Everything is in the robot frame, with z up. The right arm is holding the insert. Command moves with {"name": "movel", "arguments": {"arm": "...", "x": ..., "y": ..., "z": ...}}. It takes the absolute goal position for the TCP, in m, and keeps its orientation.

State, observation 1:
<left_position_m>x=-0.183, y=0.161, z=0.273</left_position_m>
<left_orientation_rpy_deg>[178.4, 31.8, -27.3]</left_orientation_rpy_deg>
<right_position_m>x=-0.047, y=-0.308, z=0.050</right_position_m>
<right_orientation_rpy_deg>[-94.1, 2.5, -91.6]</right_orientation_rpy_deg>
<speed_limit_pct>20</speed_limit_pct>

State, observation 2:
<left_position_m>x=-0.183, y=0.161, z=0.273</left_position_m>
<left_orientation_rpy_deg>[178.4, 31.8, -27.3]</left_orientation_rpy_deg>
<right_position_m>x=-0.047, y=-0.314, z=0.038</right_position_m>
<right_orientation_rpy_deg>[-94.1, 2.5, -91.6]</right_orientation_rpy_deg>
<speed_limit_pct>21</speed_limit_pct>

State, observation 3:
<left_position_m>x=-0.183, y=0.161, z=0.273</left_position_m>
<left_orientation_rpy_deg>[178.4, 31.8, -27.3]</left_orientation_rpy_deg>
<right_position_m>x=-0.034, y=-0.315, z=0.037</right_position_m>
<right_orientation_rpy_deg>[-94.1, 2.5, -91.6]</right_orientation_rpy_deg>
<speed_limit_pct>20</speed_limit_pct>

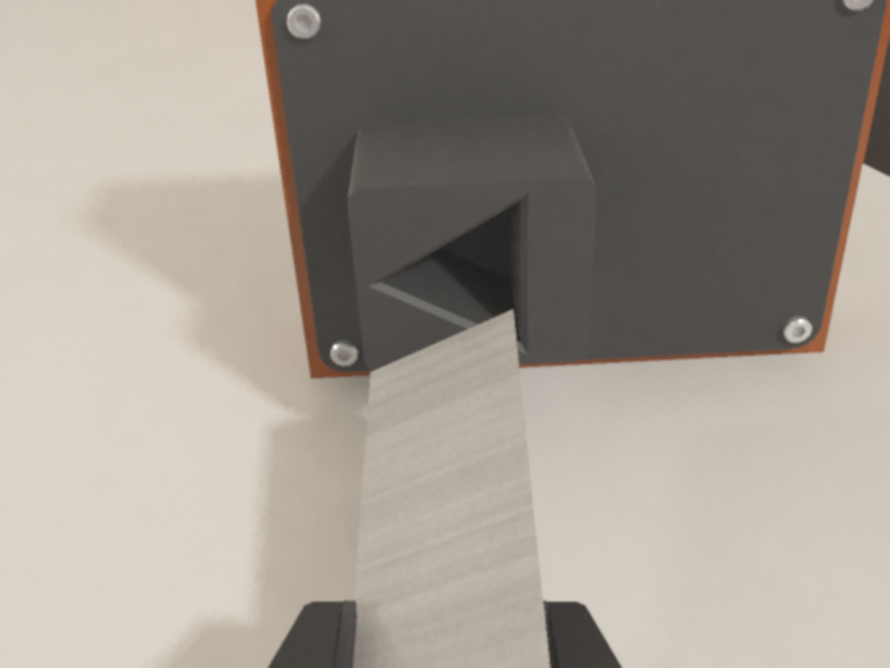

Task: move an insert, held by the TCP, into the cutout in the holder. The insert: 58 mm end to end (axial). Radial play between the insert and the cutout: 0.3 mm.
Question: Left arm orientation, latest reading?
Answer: [178.4, 31.8, -27.3]

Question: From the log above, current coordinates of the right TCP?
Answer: x=-0.034, y=-0.315, z=0.037

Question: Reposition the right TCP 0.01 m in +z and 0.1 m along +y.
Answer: {"name": "movel", "arguments": {"arm": "right", "x": -0.034, "y": -0.215, "z": 0.047}}
